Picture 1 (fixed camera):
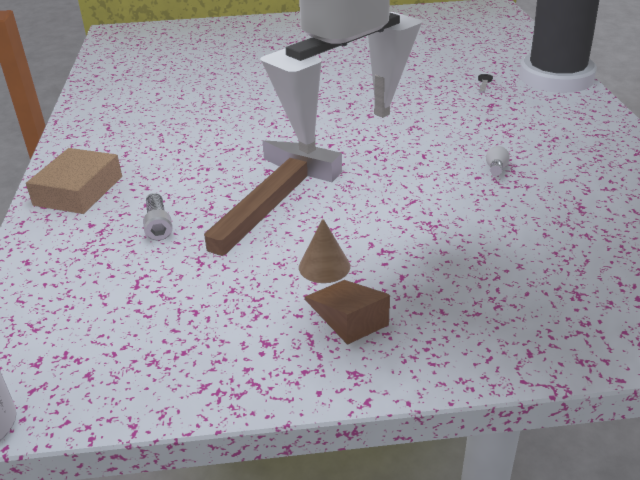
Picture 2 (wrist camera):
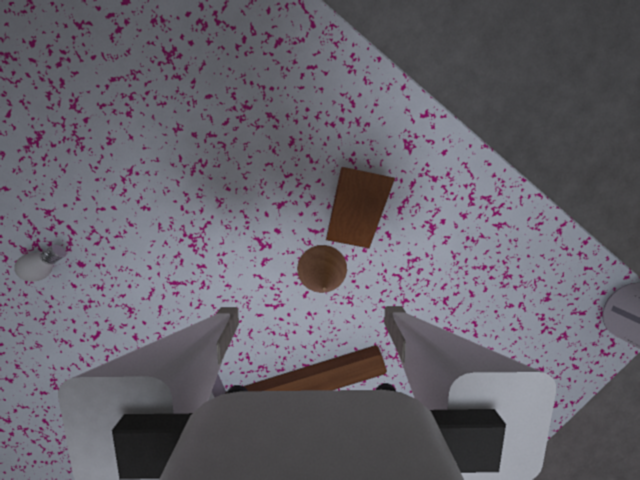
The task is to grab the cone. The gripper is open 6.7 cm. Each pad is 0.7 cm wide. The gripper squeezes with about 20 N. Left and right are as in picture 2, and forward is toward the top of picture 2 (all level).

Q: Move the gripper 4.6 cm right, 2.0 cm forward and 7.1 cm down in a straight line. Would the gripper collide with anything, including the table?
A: No.
